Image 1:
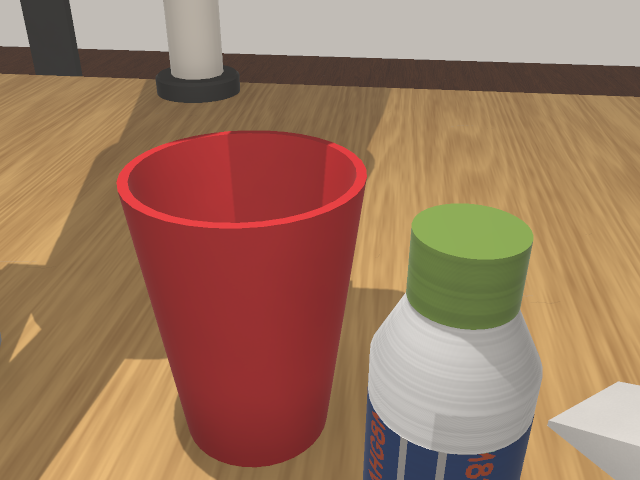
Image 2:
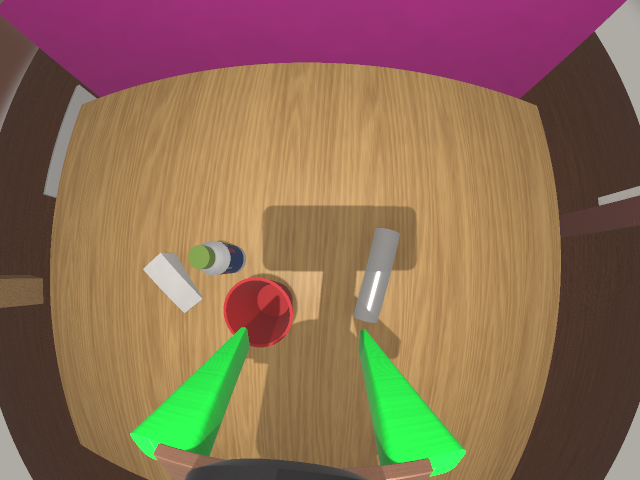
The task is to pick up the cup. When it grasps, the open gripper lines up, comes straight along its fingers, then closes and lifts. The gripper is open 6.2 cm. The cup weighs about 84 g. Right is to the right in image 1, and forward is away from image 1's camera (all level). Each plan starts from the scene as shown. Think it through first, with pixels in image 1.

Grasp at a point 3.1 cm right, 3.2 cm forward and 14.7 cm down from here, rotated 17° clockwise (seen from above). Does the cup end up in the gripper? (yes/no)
Open fingertips: (88, 120) and (232, 141)
Their height above the table: 11.8 cm
Way in: clear.
Between the pads: nothing. They close 0.5 cm short of it.
Answer: no

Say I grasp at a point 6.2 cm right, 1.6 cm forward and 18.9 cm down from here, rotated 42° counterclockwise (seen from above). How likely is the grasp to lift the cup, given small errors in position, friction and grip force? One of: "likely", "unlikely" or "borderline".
Open fingertips: (166, 278) and (310, 228)
Their height above the table: 7.6 cm
Way in: a finger hits the cup at (283, 133).
Answer: unlikely

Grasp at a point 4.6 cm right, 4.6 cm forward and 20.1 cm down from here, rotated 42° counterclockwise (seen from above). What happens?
Open fingertips: (146, 262) and (276, 220)
Their height above the table: 6.4 cm
Way in: clear.
The fingers overlap it by 1.7 cm from their tips.
They only catch its edge, so the first finger pushes it aside.
Answer: A finger catches its edge, and pushes it aside.

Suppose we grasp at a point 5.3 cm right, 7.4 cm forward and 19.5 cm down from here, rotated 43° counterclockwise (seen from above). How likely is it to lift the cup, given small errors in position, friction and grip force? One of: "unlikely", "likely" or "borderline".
Open fingertips: (175, 216) and (292, 181)
Their height above the table: 7.0 cm
Way in: clear.
Between the pads: nothing. They close 1.4 cm to the side of it.
Answer: unlikely
